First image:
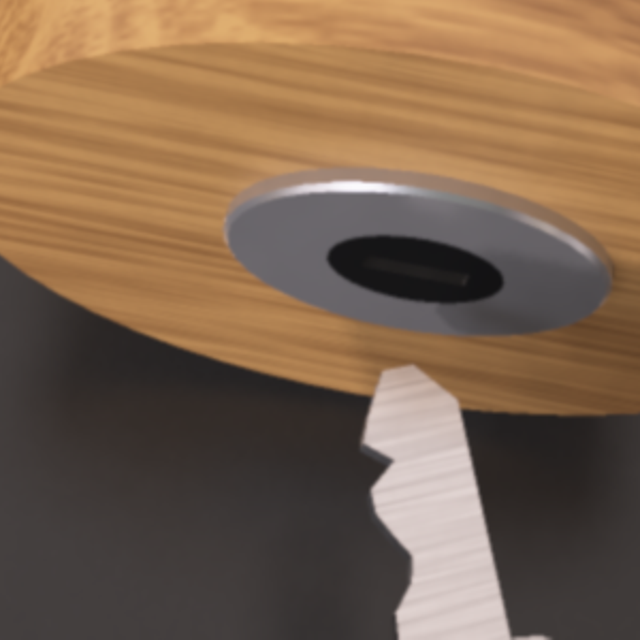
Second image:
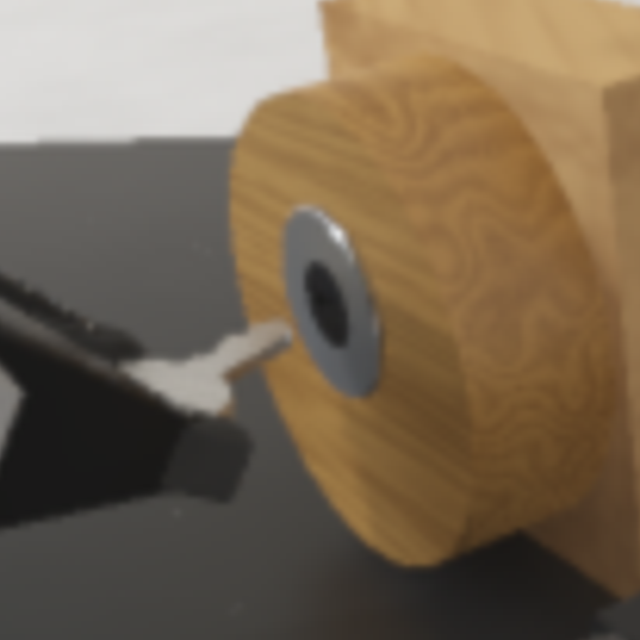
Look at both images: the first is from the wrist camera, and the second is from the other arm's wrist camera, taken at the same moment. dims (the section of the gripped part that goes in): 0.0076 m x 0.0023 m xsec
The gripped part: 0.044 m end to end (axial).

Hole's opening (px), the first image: [415, 270]
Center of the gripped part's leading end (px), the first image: [395, 372]
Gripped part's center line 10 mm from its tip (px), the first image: [425, 518]
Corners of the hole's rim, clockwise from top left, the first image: [365, 254], [469, 274], [463, 286], [361, 266]
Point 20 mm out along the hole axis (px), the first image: [369, 561]
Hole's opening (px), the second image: [326, 304]
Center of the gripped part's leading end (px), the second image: [284, 328]
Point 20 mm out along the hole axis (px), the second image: [203, 345]
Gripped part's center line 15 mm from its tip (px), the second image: [213, 368]
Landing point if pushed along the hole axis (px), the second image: [327, 313]
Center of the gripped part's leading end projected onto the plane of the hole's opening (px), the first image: [410, 276]
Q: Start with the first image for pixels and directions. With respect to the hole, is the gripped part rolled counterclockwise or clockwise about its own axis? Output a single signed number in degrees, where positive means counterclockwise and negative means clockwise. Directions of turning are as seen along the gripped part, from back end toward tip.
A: -1
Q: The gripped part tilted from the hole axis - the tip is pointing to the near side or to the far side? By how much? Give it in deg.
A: 2° to the near side
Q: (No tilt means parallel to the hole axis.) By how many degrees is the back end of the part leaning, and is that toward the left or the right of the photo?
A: 21°, toward the right.
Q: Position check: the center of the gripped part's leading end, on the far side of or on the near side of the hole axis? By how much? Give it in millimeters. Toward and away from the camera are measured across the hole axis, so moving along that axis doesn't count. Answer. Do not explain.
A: 1 mm to the far side
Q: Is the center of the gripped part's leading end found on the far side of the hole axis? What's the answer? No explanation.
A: Yes
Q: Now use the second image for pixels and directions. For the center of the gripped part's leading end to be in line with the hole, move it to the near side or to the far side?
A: Near side
